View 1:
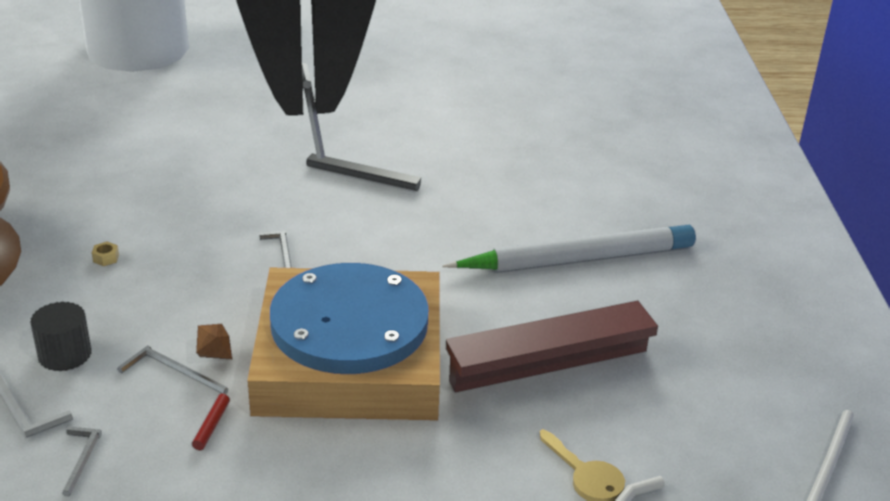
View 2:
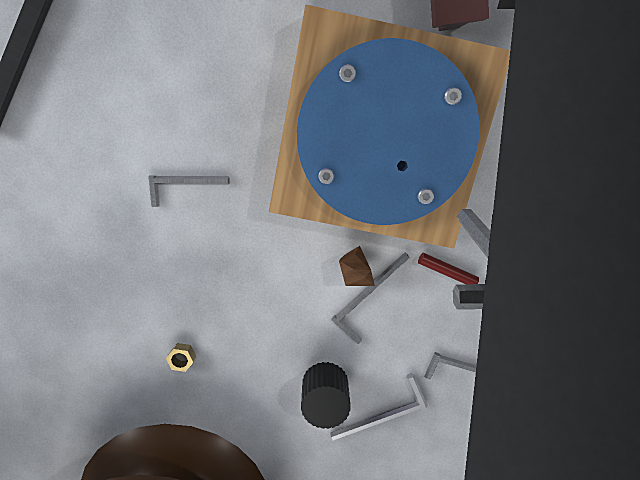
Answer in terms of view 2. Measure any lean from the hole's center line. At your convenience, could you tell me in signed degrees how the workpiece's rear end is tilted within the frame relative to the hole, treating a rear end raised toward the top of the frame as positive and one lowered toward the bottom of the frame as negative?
-8°

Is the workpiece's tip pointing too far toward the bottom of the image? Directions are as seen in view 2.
No

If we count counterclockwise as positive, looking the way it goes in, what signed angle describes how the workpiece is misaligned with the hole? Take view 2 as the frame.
11°

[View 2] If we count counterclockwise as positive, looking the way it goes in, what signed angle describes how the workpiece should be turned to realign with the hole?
-11°
